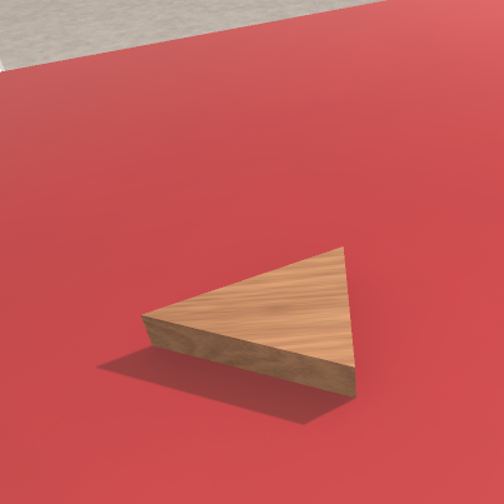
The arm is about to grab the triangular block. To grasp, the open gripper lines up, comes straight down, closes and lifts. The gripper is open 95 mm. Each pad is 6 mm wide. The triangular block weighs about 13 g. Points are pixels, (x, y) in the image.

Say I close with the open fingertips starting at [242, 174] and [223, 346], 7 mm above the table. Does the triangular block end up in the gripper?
No.
